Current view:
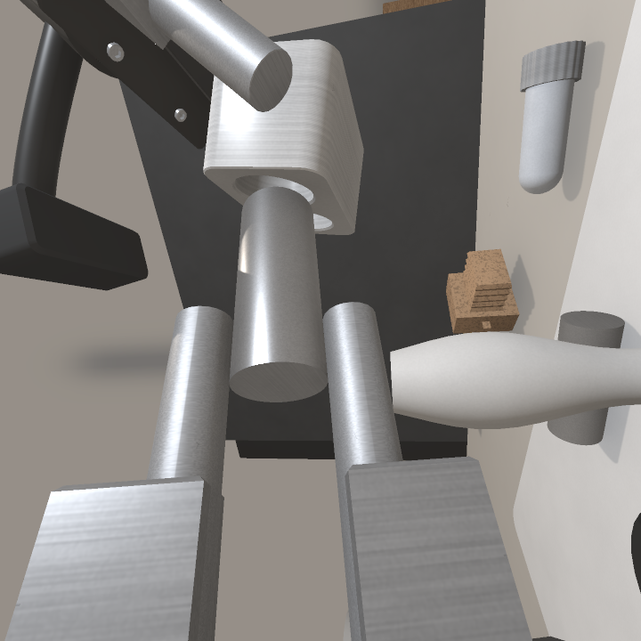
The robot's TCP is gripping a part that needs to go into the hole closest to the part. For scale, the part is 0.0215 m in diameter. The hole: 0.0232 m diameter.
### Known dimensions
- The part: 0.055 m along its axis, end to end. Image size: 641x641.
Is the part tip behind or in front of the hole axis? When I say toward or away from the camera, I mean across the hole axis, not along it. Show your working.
Tip at (278, 217), hole at (274, 193)
Gap along the axis ≈ 6.2 mm
Pushed straight in, it lands at (280, 197)
Its miss has a component of 2.6 px away from the viewer
Scale that way ≈ 1.15 px/mm
Offset = 2.6 / 1.15 = 2.3 mm
Answer: behind

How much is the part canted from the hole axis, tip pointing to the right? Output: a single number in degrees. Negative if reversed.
-4

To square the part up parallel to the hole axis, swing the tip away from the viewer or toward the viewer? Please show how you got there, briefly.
If it were straight, the part would be seen about 74° from end-on
It's seen about 40° from end-on
Its tail end leans 74 - 40 = 34° toward the viewer, so its tip points away from the viewer
Answer: toward
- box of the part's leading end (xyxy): [241, 186, 313, 243]
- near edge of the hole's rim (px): (275, 178)
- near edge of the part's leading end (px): (279, 186)
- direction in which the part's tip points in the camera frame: [-0.08, -0.84, 0.54]
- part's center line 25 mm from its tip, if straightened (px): (268, 298)
